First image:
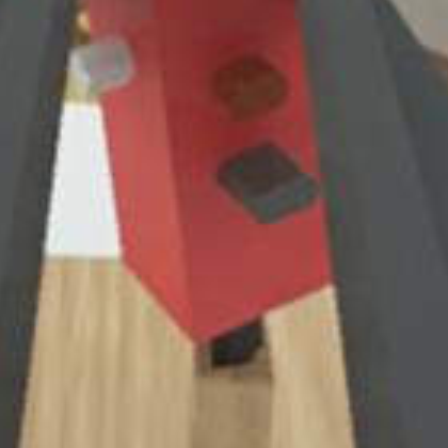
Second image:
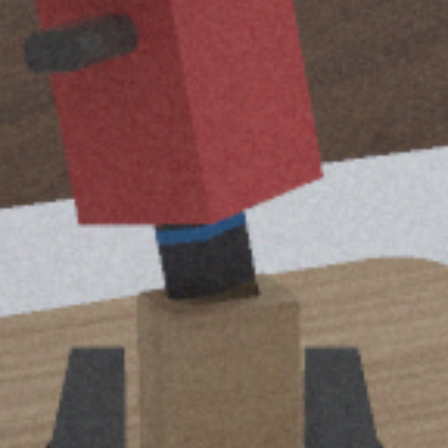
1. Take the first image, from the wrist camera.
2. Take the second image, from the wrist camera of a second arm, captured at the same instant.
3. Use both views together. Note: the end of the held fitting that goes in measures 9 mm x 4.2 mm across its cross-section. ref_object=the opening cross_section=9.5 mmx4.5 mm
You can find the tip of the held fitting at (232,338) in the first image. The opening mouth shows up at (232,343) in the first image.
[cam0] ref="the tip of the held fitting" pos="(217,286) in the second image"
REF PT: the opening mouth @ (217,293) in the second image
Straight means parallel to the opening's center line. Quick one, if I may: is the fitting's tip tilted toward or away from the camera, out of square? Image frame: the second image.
Toward

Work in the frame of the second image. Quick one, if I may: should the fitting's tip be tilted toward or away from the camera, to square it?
Away
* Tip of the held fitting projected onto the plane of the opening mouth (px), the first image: (232,343)
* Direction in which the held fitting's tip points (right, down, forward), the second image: [0.18, 0.97, 0.16]

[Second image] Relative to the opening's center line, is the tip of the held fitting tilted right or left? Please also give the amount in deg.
Right, 9°
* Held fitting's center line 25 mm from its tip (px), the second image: (167,14)
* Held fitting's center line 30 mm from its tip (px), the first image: (202,82)
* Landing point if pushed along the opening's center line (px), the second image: (217,293)

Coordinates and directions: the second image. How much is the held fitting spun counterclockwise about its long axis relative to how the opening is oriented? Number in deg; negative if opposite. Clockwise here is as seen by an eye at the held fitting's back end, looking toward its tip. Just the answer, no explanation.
27

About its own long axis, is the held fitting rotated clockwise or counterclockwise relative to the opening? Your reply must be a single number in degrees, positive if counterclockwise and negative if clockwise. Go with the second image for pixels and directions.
27

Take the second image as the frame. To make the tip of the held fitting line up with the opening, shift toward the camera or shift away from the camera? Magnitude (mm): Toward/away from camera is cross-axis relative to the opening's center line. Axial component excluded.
0 mm
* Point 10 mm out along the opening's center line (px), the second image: (216,186)

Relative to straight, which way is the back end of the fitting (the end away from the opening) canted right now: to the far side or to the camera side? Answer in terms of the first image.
Camera side

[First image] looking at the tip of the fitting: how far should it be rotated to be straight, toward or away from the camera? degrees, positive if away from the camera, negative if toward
-7°
